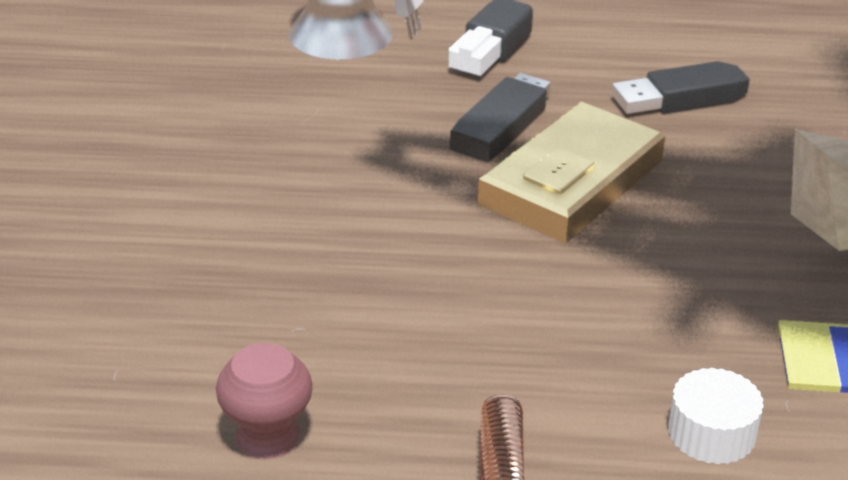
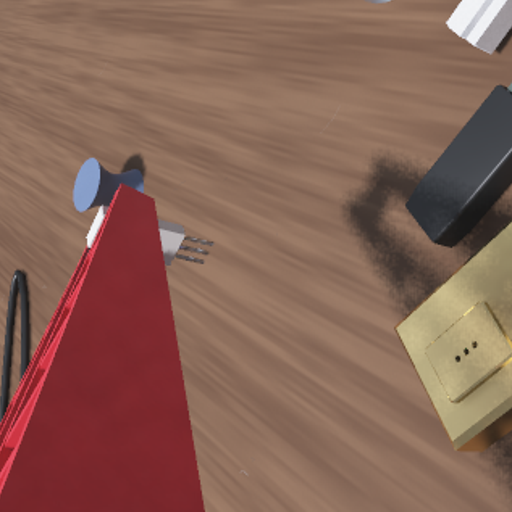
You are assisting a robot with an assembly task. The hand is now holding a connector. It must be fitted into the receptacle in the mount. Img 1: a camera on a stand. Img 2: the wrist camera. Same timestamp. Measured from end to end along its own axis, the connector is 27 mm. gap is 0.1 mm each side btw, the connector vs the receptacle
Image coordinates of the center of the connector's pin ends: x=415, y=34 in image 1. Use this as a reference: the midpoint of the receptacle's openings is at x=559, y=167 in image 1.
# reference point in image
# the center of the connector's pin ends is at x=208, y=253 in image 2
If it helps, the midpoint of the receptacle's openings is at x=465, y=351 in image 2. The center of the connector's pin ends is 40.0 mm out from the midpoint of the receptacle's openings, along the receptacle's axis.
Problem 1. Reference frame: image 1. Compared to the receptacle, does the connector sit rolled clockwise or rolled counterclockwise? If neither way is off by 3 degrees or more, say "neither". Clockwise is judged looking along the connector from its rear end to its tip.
Counterclockwise
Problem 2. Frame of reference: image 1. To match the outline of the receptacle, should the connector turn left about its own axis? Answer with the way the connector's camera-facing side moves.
Yes
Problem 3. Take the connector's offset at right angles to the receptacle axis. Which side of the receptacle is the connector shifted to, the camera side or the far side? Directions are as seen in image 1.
The far side, 1.9 mm.
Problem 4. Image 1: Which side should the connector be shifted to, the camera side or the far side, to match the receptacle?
The camera side, 1.9 mm.
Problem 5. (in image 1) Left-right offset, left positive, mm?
41.5 mm
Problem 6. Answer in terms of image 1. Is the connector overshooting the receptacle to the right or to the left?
left
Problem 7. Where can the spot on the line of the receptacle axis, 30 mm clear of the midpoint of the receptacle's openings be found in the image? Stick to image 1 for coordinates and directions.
x=566, y=76
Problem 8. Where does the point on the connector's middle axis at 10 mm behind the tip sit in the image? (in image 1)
x=409, y=1
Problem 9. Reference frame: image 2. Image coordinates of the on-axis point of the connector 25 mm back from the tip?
x=101, y=228
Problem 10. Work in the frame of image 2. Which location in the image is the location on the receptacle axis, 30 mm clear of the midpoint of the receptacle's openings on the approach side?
x=363, y=336
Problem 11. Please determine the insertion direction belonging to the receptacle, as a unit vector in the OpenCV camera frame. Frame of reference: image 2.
[0.79, 0.25, 0.55]
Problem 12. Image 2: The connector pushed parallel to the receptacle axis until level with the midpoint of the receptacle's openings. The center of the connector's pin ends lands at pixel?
x=338, y=279
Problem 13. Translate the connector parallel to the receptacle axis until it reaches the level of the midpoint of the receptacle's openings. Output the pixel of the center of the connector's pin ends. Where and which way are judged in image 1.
x=414, y=157
